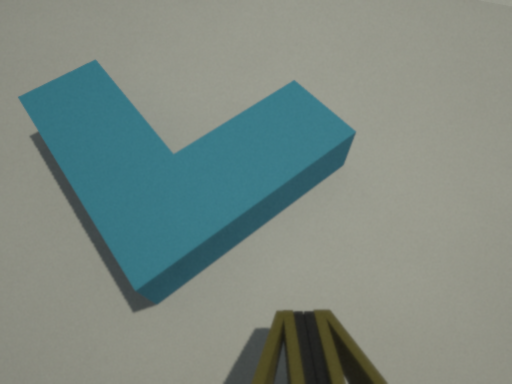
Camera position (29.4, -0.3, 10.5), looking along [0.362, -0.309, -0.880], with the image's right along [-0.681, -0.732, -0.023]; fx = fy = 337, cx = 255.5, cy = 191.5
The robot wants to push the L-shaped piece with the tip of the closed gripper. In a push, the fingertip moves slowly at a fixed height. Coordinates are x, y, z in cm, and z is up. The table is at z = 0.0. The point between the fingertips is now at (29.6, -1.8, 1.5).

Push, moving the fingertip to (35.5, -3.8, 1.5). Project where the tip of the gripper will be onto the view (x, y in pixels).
(212, 141)

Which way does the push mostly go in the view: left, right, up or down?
up

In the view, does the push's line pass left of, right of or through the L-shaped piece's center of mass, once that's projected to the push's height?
Right of it

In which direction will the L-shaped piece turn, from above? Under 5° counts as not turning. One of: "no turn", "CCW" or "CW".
CCW

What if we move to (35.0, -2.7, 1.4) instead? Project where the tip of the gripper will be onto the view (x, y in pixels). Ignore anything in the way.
(197, 170)

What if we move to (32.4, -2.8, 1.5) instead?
(254, 220)
